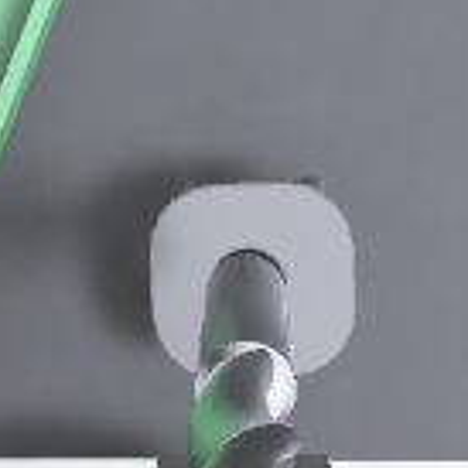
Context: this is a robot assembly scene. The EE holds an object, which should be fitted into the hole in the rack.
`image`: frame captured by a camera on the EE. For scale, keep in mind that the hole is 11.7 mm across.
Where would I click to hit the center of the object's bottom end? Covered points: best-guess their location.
x=245, y=291
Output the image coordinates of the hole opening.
x=247, y=285
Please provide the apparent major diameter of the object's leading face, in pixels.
63 px
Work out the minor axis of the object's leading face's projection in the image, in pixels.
61 px
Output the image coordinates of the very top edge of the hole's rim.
x=246, y=249
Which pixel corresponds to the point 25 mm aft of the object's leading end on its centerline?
x=245, y=336
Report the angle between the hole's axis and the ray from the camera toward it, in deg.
12 deg
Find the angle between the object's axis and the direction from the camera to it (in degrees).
12 deg
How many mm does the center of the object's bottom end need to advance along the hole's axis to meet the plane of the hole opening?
Unclear when looking along the axis: roughly 27 to 52 mm. A side view would help.
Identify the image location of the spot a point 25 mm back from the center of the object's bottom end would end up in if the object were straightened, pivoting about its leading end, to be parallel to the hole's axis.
x=245, y=336
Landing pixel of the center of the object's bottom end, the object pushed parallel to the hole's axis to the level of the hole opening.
x=246, y=240
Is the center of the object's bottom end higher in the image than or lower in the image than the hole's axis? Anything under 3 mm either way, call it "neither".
higher
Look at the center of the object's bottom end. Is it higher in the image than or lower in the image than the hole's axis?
higher
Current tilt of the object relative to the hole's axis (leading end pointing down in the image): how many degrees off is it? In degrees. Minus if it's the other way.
0
